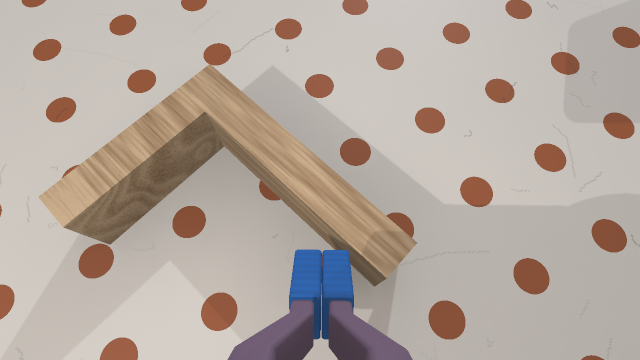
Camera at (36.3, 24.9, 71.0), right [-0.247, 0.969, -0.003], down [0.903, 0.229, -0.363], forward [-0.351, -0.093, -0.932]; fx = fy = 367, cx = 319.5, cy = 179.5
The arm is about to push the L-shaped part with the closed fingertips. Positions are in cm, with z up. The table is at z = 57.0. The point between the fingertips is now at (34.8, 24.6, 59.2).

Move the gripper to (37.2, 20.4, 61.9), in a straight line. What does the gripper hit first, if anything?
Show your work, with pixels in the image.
Path of the gripper's tip: (321, 269) to (125, 310)
Height above the table: 2.2 cm to 4.9 cm
Nothing is in the way.
Answer: Nothing
